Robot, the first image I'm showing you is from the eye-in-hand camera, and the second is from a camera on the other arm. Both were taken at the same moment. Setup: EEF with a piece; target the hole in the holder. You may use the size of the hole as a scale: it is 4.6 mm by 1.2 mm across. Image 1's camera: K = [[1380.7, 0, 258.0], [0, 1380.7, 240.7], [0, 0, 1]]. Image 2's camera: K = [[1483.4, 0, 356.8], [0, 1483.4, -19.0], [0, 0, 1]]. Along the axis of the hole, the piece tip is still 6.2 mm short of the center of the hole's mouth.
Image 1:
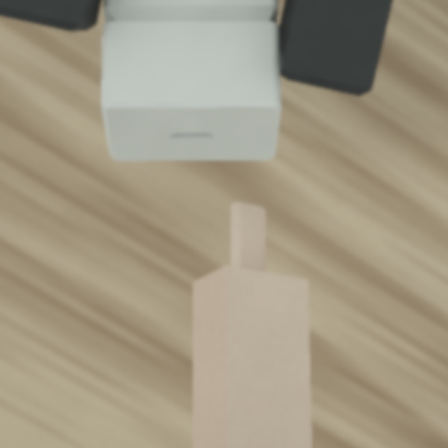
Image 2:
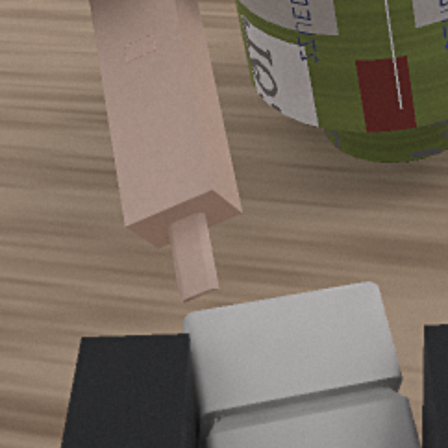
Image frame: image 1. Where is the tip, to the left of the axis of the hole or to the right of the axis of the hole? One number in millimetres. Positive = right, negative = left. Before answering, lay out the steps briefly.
Tip at [249, 205], hole at [192, 135]
Gap along the axis ≈ 6.2 mm
Pushed straight in, it lands at [248, 150]
Its miss has a component of 56.3 px right
Scale that way ≈ 9.74 px/mm
Offset = 56.3 / 9.74 = 5.8 mm
Answer: 5.8
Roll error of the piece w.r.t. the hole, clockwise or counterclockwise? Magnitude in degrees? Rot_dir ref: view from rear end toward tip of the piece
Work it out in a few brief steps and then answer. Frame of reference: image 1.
Across its tip, its midline runs from [232, 202] to [266, 209]
Matched to the hole, that would run from [230, 205] to [269, 205]
So it's rolled about 30° clockwise
Answer: Clockwise, 30 deg
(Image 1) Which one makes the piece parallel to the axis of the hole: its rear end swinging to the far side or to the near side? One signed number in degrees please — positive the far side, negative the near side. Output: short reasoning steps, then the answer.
If it were straight, the piece would be seen about 69° from end-on
It's seen about 70° from end-on
Its rear end leans 70 - 69 = 1° to the far side, so its tip points to the near side
Answer: -1
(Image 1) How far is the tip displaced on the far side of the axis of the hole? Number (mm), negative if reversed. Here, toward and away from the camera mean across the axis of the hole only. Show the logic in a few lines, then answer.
Image 1: tip at [249, 205], hole at [192, 135]
Image 2: tip at [198, 295], hole at [275, 327]
Let g be the gap along the axis, d the offset away from image 1's camera, and s the offset to the right in image 1
s ≈ 5.8 mm
In image 1 it looks 7.2 mm out along the axis: 0.91 g + 0.41 d - 0.01 s = 7.2
In image 2 it looks 4.6 mm out along the axis: 0.93 g - 0.37 d + 0.07 s = 4.6
Solving: g = 6.1 mm, d = 4.1 mm
Answer: 4.1
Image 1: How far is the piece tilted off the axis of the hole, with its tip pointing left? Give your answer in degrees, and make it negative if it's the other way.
0
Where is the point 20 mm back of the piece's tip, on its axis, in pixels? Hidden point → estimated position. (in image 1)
[251, 397]
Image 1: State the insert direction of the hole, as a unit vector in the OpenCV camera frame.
[-0.02, -0.94, 0.33]
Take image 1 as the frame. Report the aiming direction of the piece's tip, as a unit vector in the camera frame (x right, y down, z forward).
[-0.01, -0.95, 0.32]
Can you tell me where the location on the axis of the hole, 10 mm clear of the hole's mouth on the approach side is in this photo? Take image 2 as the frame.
[254, 229]
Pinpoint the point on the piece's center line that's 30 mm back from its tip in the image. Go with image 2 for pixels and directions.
[150, 38]
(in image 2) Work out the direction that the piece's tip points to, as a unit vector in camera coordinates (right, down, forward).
[0.23, 0.79, -0.57]
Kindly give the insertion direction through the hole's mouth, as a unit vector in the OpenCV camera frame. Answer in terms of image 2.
[0.24, 0.79, -0.56]
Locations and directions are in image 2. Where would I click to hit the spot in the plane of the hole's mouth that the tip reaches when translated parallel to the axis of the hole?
[210, 356]
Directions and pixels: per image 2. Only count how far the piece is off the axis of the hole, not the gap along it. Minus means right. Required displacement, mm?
-6.3 mm
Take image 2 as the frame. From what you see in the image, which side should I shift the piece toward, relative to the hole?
The right
